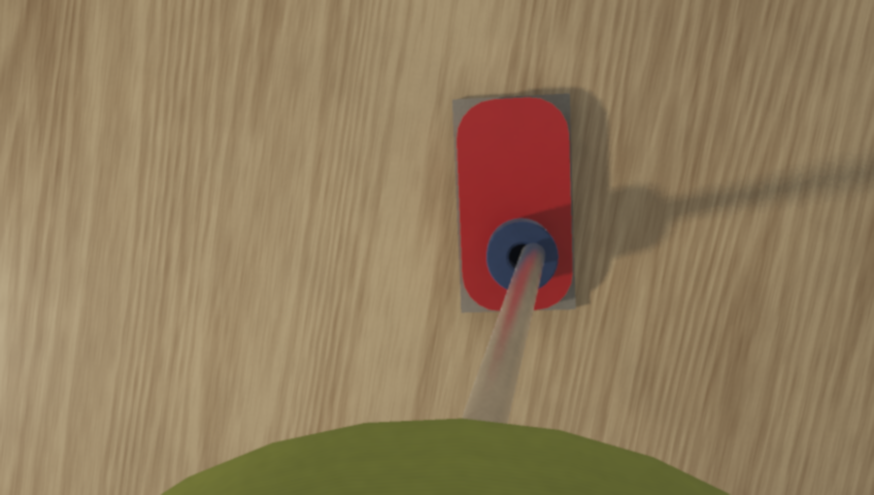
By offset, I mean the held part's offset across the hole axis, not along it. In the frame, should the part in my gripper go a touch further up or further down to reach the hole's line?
down
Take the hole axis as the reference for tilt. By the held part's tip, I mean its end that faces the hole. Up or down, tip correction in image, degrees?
Down 8°
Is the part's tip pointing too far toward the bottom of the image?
No
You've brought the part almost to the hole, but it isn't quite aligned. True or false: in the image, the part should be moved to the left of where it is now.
True
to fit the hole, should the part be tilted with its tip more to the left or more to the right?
left
